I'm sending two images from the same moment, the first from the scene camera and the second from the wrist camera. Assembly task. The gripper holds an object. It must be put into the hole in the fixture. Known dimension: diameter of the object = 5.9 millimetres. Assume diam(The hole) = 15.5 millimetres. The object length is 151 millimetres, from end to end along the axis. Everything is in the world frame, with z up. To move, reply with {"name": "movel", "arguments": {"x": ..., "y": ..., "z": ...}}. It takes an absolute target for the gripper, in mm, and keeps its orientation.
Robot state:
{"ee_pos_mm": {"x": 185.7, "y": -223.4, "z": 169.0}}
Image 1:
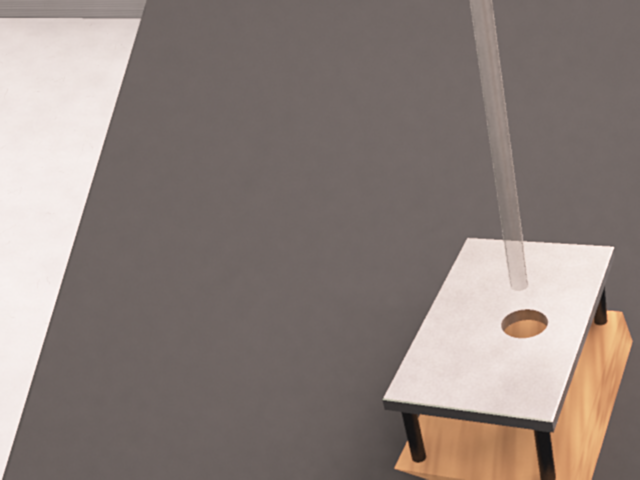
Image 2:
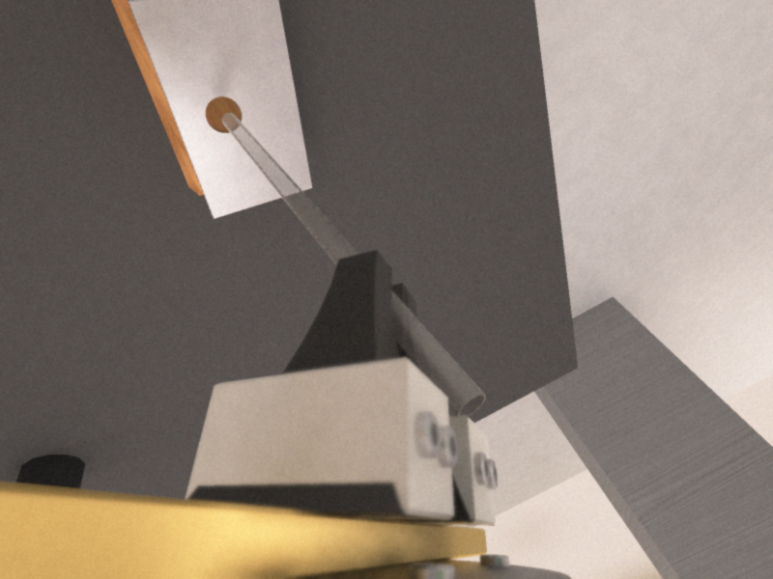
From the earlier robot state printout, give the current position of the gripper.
{"x": 185.7, "y": -223.4, "z": 169.0}
